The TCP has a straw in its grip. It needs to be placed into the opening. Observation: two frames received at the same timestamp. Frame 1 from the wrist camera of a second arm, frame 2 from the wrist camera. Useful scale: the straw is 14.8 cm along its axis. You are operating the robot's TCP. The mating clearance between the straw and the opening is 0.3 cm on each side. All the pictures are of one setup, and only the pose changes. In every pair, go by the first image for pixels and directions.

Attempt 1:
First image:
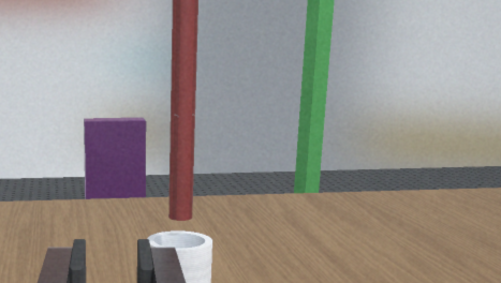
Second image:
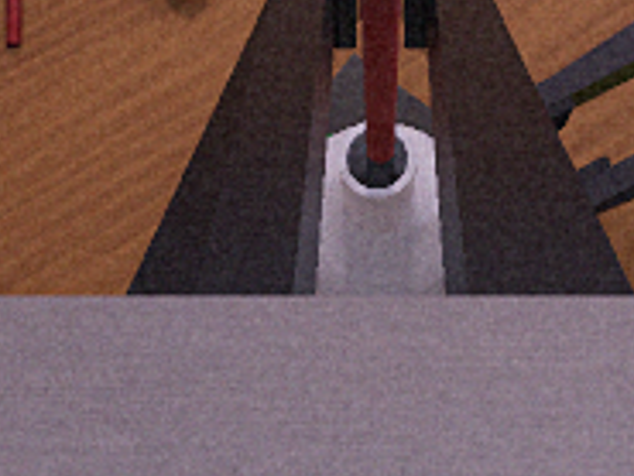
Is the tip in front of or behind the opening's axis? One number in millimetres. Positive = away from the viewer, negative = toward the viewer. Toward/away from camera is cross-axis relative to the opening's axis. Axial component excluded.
-0.7

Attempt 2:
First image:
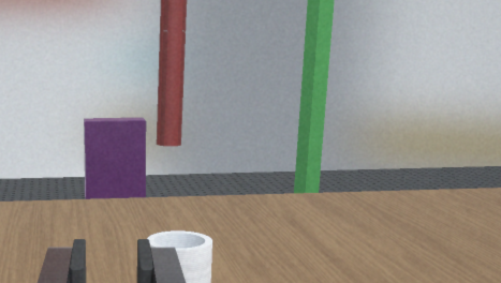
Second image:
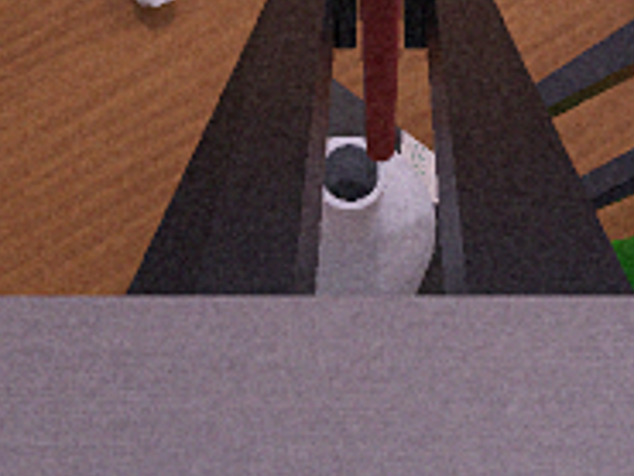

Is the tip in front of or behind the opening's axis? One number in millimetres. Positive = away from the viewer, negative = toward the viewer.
-4.2

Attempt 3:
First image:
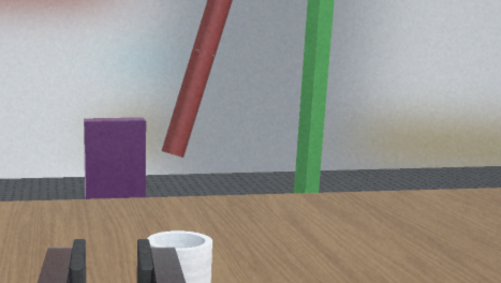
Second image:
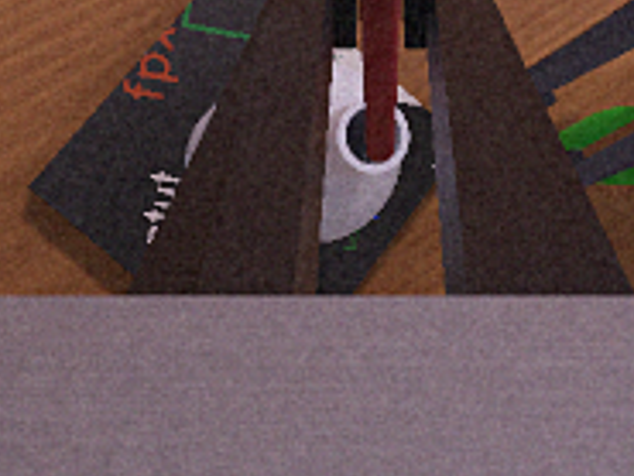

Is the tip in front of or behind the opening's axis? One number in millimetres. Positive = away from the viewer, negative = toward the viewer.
+4.5
